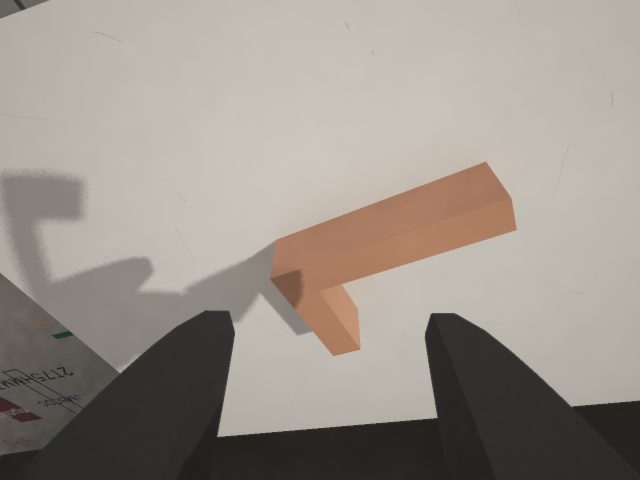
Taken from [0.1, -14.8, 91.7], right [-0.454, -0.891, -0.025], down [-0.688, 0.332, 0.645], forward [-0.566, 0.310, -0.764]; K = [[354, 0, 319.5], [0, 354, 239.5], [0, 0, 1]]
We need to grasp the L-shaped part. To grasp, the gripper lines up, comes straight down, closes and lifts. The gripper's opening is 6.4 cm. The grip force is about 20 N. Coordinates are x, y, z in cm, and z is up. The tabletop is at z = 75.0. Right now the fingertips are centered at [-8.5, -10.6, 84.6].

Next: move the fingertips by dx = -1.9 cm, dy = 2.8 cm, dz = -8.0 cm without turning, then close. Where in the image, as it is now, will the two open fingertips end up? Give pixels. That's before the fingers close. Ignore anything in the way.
[242, 236] and [357, 236]

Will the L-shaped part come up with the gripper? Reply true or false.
false

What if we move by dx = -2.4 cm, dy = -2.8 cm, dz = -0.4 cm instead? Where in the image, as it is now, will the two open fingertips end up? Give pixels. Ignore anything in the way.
[341, 329] and [525, 331]

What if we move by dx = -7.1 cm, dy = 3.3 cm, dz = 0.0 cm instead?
[265, 423] and [401, 425]

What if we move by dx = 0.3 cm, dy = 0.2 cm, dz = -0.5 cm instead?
[224, 306] and [415, 308]

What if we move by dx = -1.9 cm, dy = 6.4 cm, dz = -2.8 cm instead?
[158, 329] and [291, 331]

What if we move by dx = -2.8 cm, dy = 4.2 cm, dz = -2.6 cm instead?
[205, 332] and [342, 334]

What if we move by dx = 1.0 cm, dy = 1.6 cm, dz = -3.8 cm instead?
[205, 241] and [361, 242]
